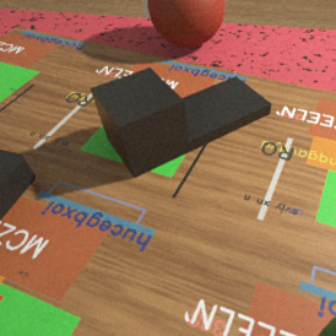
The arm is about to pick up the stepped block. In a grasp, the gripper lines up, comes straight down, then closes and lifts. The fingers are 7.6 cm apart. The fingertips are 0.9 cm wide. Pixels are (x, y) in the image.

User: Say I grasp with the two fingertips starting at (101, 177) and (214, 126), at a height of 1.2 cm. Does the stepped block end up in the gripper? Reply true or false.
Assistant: true
